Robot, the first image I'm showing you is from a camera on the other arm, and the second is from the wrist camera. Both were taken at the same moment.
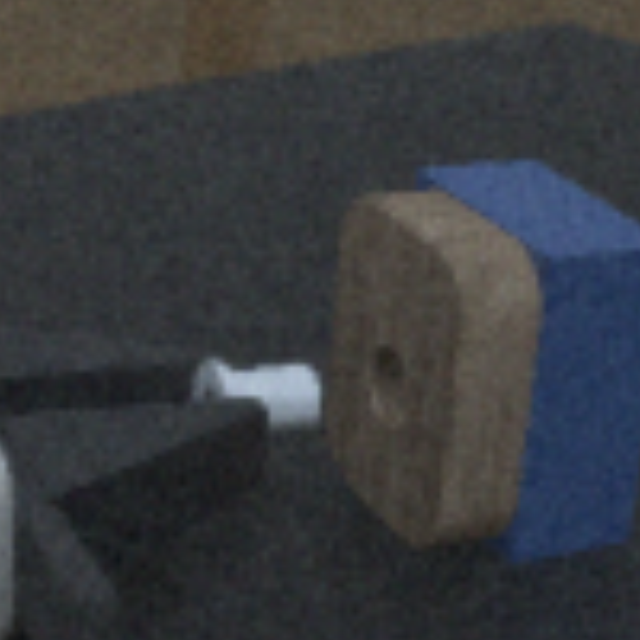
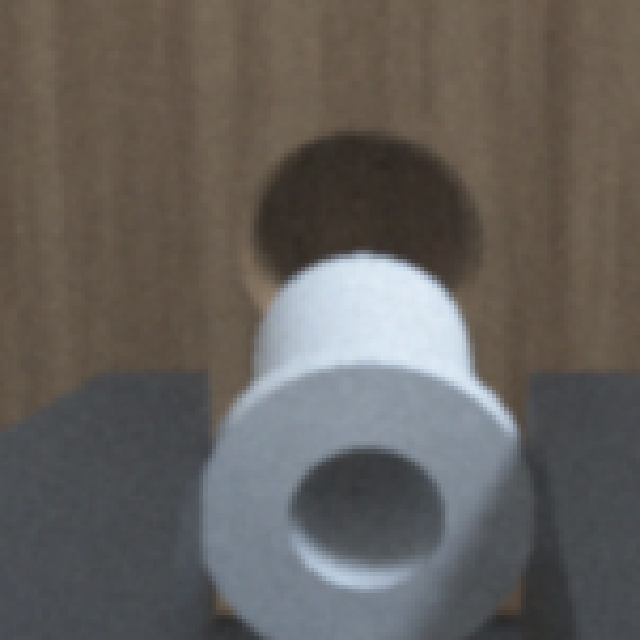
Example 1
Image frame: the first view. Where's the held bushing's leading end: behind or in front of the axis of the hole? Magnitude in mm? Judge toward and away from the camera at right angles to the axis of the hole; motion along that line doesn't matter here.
In front, 0.2 mm

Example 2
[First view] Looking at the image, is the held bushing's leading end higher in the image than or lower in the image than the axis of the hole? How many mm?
Higher, 0.3 mm

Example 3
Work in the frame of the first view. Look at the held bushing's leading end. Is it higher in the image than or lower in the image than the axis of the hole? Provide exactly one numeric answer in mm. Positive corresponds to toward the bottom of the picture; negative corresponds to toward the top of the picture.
-0.3

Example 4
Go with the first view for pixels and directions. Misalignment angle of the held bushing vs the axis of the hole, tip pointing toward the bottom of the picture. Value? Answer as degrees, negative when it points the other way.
+1

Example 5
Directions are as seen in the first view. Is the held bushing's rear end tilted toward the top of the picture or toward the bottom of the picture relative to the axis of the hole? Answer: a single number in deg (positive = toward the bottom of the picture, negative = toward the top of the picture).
-1
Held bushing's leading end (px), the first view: (306, 396)
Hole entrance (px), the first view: (388, 386)
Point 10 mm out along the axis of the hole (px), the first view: (337, 393)
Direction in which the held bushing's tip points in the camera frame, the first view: [0.87, -0.12, 0.47]
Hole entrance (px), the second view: (361, 246)
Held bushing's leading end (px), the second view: (361, 356)
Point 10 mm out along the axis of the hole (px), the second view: (360, 314)
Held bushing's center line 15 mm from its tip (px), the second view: (365, 486)
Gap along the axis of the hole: 16.1 mm
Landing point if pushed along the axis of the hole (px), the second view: (362, 241)
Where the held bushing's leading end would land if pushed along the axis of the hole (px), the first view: (388, 385)

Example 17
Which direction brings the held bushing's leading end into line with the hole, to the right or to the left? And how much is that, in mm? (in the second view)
Left, 0.1 mm

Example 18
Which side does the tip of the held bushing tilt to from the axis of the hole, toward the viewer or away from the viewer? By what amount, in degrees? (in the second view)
Away, 2°

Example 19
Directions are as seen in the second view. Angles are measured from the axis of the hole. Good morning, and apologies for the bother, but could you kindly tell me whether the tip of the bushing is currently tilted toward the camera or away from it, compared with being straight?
Away
